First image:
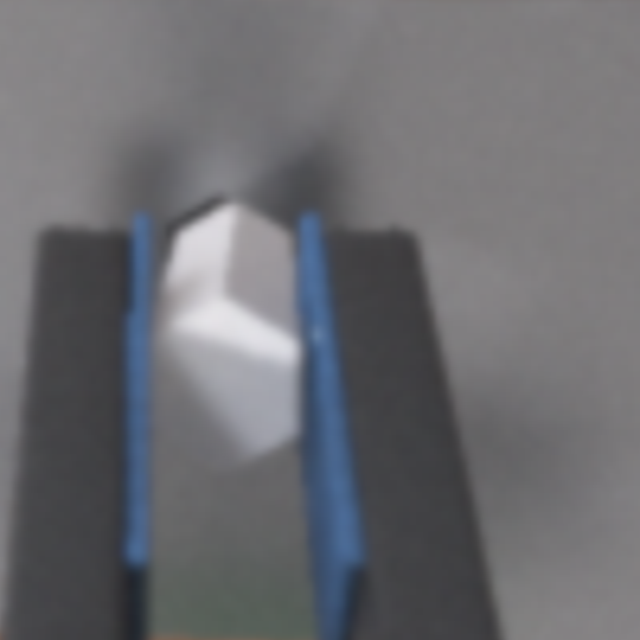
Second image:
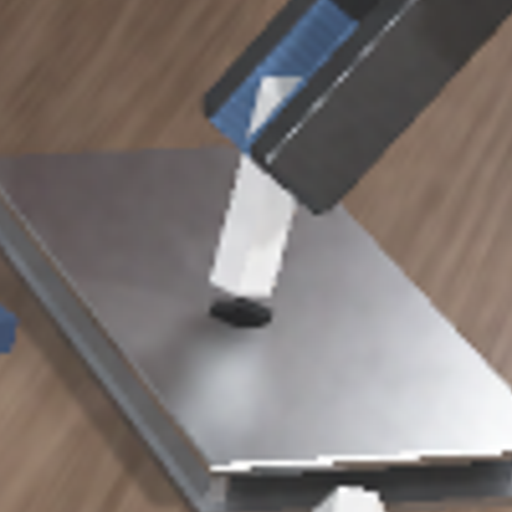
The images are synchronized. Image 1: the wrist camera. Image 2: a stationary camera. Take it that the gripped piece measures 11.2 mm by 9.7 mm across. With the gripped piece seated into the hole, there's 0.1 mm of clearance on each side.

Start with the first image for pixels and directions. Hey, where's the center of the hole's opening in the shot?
(220, 257)
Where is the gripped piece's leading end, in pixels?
(235, 266)
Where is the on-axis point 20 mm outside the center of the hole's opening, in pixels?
(217, 303)
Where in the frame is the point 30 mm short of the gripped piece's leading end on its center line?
(223, 368)
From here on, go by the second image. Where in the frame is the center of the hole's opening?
(240, 312)
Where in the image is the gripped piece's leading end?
(242, 280)
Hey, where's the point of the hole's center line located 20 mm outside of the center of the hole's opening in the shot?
(264, 200)
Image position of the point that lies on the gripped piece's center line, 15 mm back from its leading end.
(264, 197)
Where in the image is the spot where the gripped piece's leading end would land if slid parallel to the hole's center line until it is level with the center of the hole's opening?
(236, 308)
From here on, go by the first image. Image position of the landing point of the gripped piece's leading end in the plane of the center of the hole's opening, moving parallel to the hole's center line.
(235, 256)
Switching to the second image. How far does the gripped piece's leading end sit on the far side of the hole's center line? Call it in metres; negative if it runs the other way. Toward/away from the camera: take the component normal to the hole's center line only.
0.001
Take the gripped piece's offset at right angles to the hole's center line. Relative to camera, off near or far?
Far
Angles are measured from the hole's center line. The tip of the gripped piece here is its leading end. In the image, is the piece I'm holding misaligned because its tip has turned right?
No
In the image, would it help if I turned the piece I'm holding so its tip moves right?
Yes
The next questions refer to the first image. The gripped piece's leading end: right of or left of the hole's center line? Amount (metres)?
right, 0.001 m
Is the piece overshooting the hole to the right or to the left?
right
